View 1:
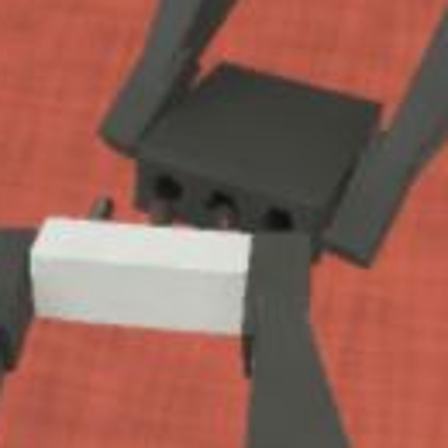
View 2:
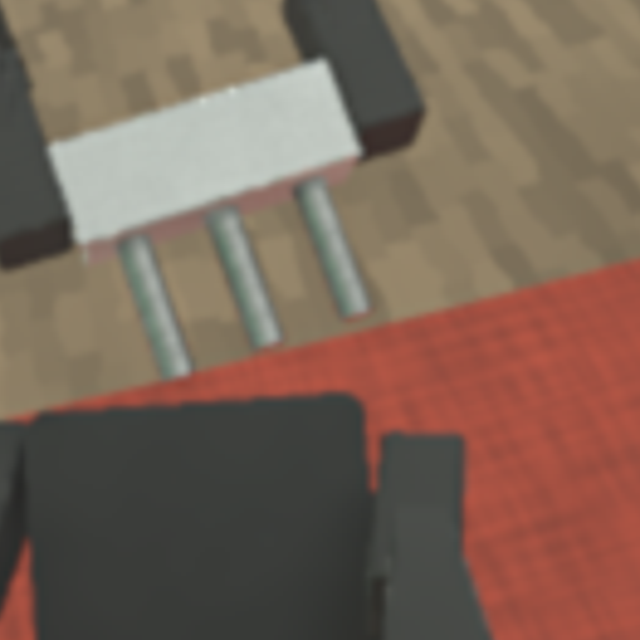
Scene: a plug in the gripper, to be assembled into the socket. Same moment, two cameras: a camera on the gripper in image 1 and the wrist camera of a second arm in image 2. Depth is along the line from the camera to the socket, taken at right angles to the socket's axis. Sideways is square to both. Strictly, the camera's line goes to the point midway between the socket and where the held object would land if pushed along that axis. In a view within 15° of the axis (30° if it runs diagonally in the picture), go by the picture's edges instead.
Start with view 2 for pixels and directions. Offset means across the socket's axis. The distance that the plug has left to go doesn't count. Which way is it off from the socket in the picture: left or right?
Right
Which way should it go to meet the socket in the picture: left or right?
Left
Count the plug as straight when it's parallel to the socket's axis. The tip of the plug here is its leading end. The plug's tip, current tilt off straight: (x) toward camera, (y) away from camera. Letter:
y
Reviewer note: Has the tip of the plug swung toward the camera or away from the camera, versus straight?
The tip has swung 6° away from the camera.
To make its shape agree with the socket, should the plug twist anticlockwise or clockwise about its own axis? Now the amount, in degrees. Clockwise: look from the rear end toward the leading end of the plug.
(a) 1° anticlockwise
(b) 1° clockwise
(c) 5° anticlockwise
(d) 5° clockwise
d
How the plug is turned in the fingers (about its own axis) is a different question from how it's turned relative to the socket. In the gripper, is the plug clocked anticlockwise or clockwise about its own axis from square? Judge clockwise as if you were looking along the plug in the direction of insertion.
clockwise
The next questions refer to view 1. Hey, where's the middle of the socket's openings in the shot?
[220, 207]
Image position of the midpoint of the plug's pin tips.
[163, 210]
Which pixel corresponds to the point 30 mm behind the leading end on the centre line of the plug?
[138, 289]
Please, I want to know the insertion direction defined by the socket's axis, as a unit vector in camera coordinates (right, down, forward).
[0.30, -0.40, 0.86]
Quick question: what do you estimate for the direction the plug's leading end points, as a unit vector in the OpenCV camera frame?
[0.02, -0.36, 0.93]
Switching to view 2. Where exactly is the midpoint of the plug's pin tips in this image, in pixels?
[269, 347]
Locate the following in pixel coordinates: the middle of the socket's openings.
[200, 410]
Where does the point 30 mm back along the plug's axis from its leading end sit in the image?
[191, 131]
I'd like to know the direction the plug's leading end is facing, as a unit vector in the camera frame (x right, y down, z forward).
[0.36, 0.92, -0.17]
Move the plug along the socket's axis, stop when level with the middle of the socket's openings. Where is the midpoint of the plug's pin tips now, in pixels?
[273, 404]
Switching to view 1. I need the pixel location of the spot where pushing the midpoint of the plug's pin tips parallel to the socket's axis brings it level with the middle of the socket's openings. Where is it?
[179, 192]
